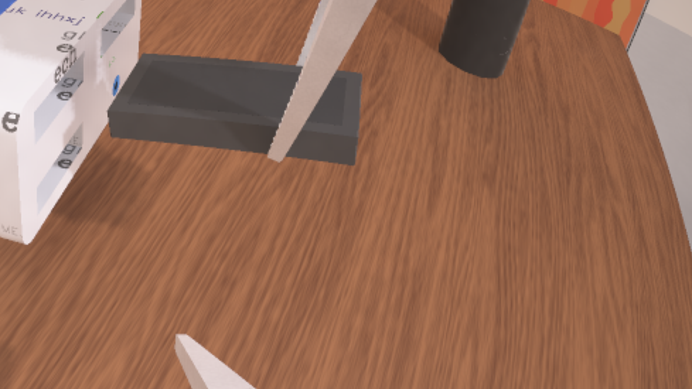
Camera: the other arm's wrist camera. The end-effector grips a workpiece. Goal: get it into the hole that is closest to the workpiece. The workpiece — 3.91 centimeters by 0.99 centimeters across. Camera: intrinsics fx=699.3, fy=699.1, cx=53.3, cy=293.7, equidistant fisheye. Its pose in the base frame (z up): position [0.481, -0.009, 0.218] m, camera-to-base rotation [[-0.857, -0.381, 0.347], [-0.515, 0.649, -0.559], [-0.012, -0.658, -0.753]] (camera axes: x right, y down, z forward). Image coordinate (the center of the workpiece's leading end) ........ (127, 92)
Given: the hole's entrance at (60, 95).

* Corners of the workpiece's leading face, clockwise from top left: (142, 53), (144, 77), (110, 137), (106, 110)
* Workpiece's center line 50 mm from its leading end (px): (279, 106)
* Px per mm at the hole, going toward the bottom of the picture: 3.0
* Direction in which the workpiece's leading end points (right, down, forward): [-0.91, -0.16, 0.37]
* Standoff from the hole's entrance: 1.94 cm
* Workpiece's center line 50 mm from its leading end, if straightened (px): (276, 130)
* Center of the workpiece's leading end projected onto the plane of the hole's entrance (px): (72, 80)
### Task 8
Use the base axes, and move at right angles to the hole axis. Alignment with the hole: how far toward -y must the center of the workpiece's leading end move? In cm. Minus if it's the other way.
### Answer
-0.98
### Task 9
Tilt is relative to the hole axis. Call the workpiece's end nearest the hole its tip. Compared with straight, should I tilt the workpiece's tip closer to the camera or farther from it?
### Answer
Closer to the camera.
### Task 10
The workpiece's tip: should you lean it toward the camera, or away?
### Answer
toward
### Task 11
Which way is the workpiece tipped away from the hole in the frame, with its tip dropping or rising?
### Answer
dropping
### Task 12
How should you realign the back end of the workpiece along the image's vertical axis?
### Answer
Tilt it down
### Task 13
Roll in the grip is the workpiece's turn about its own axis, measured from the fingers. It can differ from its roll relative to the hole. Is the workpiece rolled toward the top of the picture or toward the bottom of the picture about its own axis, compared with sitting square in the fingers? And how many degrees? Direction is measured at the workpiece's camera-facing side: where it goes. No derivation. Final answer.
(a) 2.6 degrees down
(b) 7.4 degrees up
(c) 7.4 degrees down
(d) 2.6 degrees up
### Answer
b
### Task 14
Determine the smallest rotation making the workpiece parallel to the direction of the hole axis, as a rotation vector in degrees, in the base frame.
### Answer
[1, -9, -1]
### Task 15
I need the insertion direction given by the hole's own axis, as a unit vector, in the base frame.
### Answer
[0.99, 0.14, 0.00]
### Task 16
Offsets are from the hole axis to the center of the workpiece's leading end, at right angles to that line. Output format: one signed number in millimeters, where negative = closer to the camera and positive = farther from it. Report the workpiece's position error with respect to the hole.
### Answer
8.2
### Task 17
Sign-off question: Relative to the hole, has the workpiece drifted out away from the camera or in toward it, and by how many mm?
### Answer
Out away from the camera, 8.2 mm
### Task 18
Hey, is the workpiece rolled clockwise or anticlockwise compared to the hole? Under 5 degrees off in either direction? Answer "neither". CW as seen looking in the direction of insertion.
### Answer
neither
